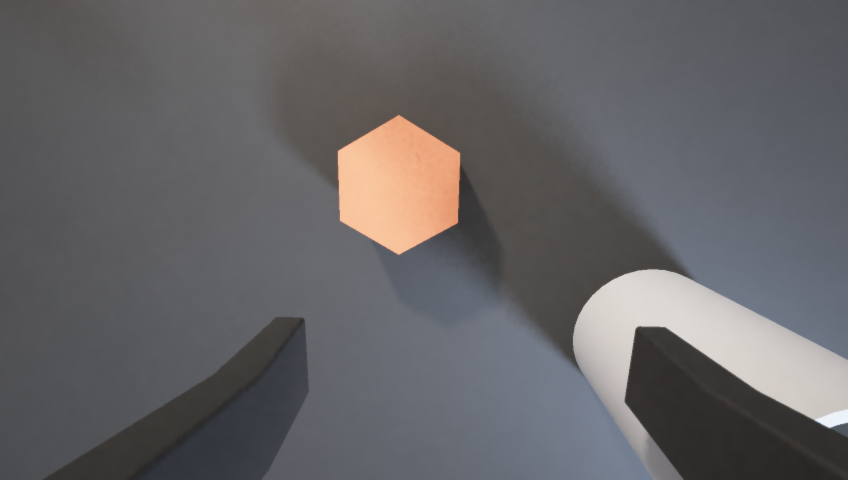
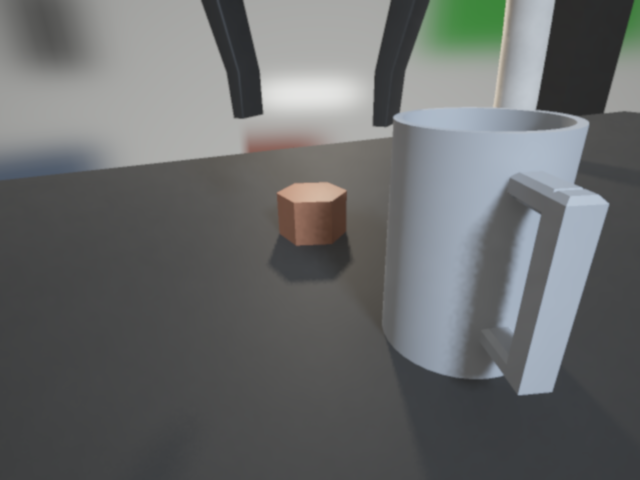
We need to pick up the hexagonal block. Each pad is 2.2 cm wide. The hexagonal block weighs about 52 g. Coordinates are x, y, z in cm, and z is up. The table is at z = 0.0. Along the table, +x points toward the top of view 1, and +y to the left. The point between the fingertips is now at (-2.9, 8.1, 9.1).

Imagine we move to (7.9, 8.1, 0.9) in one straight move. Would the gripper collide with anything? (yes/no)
no

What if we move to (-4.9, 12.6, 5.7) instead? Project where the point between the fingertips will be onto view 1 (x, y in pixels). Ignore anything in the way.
(329, 360)

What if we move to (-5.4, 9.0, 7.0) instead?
(432, 394)

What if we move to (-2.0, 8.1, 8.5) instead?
(466, 318)

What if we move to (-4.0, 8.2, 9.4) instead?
(463, 406)

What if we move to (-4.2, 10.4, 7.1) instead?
(387, 364)

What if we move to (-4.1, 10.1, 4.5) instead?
(403, 324)
